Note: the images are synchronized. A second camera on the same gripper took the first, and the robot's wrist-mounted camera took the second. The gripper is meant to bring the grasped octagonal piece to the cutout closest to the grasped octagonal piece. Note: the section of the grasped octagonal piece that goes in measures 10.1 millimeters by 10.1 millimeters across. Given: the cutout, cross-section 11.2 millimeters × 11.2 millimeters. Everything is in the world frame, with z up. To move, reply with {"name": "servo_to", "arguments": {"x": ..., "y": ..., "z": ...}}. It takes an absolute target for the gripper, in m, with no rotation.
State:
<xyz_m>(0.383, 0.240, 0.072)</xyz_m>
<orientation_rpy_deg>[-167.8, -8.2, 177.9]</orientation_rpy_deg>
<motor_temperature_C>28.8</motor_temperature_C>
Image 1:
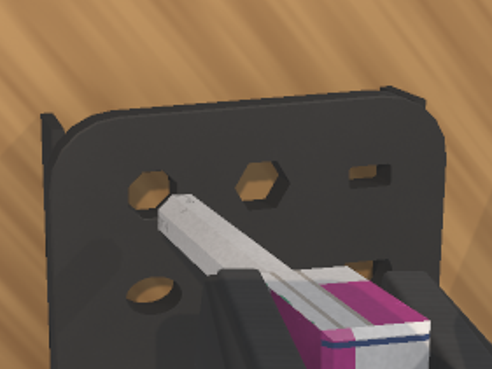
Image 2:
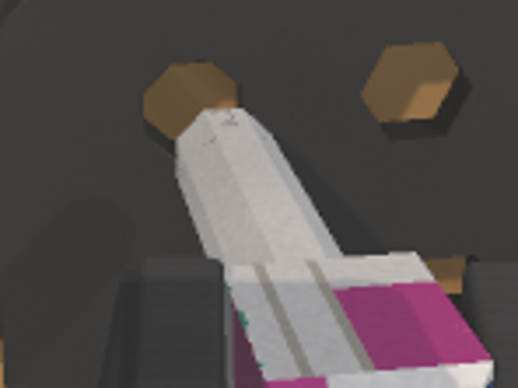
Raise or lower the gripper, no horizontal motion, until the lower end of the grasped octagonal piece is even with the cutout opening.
{"name": "servo_to", "arguments": {"x": 0.383, "y": 0.240, "z": 0.060}}

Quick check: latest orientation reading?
[-167.8, -8.2, 177.9]

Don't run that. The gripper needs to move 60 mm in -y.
{"name": "servo_to", "arguments": {"x": 0.383, "y": 0.180, "z": 0.072}}
